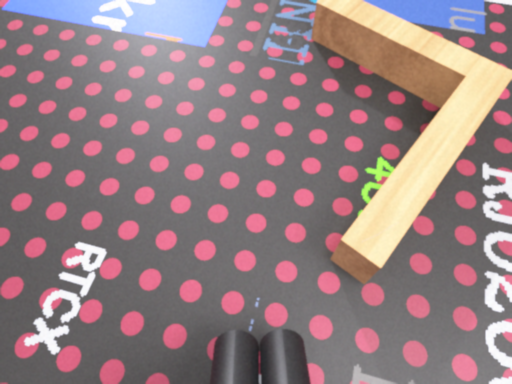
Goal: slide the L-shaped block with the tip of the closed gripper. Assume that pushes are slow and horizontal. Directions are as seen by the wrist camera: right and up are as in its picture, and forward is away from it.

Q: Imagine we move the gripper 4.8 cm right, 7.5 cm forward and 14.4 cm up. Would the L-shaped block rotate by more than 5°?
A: Yes.

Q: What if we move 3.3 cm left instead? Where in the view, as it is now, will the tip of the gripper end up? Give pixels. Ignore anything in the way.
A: (147, 347)
